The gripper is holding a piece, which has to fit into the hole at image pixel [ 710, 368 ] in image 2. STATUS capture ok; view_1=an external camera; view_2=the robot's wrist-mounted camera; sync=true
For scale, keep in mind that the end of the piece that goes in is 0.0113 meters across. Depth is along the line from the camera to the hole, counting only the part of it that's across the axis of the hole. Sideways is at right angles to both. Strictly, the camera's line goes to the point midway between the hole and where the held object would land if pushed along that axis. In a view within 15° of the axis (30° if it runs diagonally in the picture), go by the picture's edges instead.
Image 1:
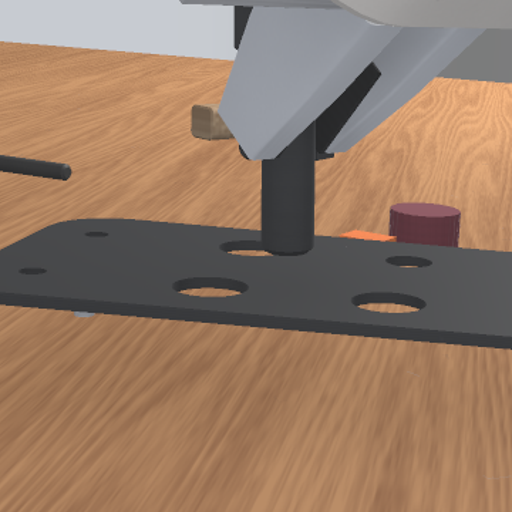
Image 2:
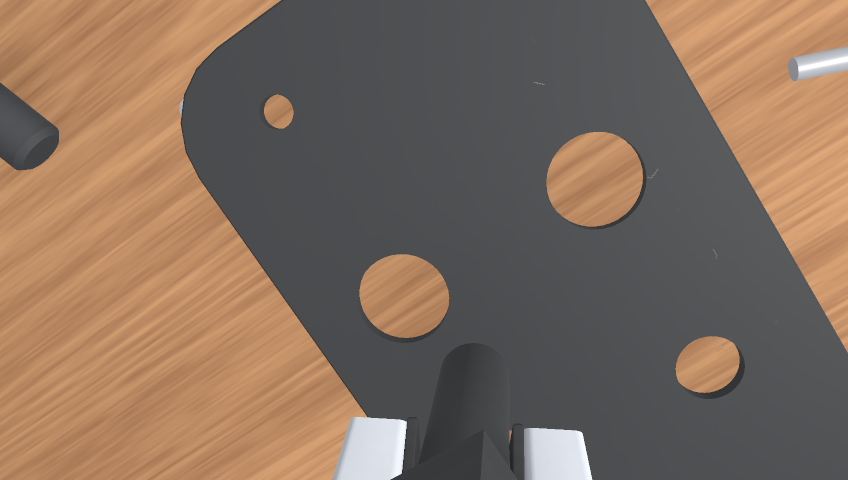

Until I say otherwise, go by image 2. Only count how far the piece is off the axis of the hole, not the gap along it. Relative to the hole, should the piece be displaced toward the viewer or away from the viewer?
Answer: Away from the viewer
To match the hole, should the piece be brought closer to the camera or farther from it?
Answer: Farther
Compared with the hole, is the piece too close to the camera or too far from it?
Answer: Too close
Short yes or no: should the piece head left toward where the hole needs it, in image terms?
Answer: No
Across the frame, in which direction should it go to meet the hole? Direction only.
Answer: right
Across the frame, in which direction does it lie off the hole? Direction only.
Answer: left
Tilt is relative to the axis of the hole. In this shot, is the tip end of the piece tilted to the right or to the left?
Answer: It's tilted to the right.
